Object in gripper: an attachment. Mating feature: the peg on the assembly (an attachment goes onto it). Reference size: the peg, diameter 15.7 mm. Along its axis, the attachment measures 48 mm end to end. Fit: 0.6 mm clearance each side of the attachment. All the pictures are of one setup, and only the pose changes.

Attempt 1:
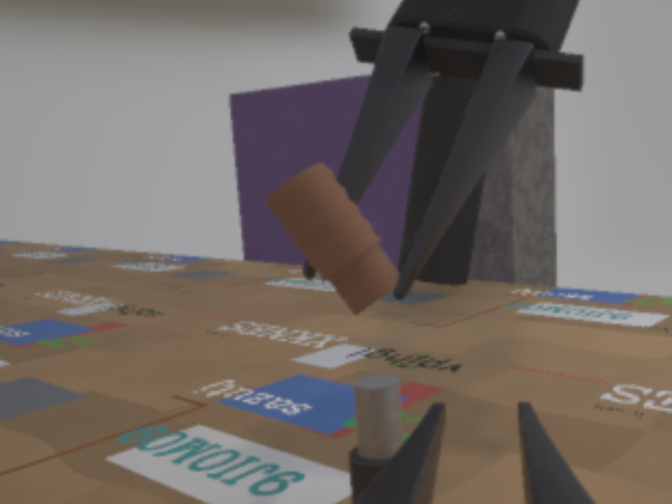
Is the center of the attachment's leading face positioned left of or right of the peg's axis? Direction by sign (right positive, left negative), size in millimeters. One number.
2.8

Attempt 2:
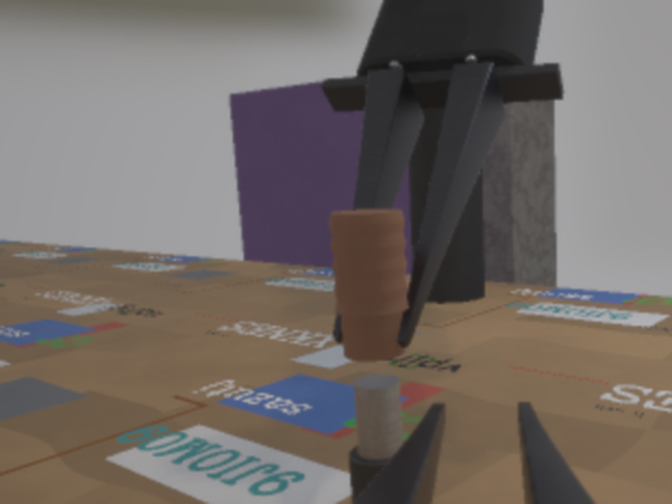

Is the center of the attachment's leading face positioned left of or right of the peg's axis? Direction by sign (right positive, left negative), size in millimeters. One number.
0.0

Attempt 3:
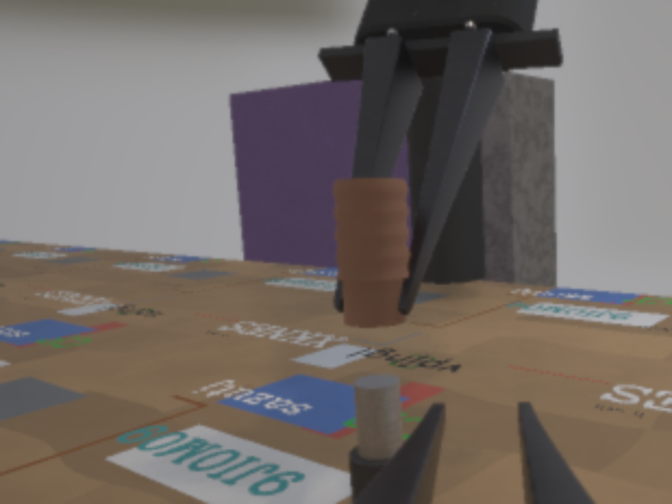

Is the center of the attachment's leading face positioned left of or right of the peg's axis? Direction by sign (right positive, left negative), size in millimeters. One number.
0.8
